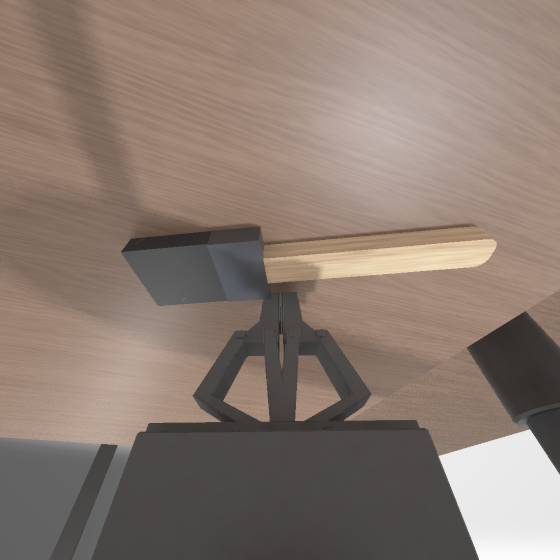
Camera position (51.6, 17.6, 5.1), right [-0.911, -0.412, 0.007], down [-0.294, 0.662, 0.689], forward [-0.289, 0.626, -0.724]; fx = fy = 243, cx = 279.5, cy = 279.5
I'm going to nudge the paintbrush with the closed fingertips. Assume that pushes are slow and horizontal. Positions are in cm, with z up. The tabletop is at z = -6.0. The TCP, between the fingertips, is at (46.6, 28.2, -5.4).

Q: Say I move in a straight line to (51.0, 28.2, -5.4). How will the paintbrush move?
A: It slides, and turns clockwise by about 10° (seen from above).

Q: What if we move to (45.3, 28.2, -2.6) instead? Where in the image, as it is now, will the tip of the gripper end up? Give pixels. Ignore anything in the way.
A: (302, 340)
